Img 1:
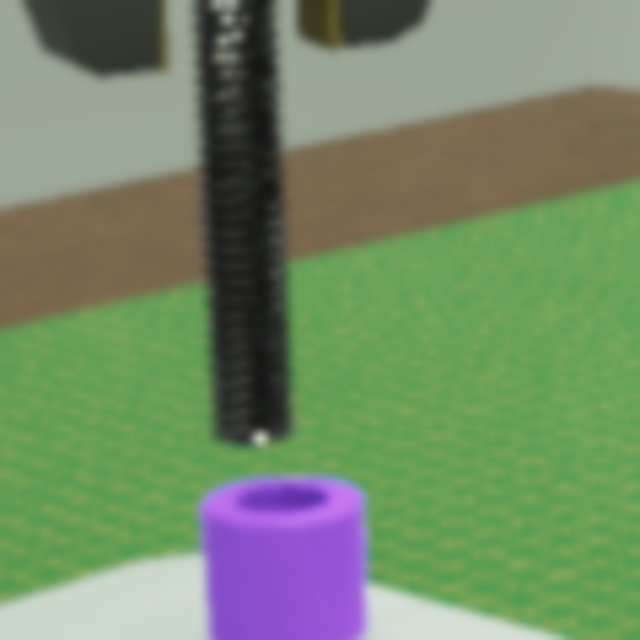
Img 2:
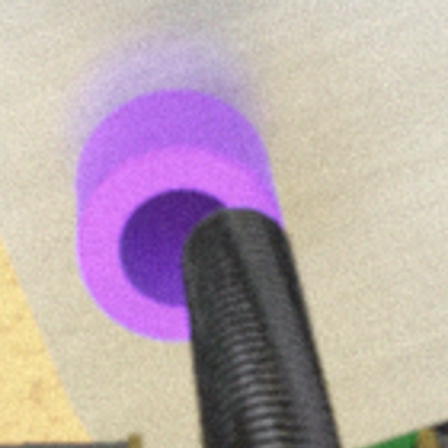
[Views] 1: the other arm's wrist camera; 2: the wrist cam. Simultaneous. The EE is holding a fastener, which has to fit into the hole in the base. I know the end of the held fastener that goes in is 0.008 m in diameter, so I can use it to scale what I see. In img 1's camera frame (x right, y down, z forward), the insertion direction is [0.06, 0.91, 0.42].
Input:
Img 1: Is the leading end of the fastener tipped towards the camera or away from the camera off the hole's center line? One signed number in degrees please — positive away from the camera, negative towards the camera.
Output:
1
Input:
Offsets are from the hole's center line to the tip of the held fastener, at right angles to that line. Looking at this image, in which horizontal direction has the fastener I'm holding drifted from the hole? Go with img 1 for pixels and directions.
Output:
To the left.
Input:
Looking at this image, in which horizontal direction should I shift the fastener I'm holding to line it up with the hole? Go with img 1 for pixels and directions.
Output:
To the right.
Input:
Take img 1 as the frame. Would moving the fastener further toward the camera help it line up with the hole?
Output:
No
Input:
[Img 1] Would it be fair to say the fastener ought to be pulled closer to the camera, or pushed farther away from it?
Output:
pushed
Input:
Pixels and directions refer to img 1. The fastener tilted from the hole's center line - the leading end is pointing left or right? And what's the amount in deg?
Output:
1° left
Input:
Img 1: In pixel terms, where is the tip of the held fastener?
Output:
(252, 434)
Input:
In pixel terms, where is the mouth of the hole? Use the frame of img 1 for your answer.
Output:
(281, 499)
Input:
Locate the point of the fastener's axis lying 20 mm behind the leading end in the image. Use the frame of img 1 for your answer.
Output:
(243, 213)
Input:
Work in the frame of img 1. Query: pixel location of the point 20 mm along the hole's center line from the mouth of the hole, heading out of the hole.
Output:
(270, 285)
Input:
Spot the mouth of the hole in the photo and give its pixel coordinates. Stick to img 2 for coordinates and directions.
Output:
(181, 248)
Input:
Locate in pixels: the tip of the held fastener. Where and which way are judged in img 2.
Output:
(236, 257)
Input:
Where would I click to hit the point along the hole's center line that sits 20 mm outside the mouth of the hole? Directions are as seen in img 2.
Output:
(196, 368)
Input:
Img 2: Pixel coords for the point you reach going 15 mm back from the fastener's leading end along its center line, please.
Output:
(252, 347)
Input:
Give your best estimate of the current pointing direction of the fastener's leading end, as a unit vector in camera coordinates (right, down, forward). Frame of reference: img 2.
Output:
[0.00, -0.52, 0.85]
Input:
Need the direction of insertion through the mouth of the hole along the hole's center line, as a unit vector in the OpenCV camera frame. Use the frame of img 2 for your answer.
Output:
[0.00, -0.54, 0.84]
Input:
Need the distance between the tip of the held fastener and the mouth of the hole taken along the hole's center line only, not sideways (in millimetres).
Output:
7.3
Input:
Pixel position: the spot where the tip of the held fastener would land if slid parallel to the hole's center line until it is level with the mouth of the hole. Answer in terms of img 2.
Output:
(229, 218)
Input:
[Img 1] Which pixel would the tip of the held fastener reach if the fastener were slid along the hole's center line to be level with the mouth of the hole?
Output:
(256, 511)
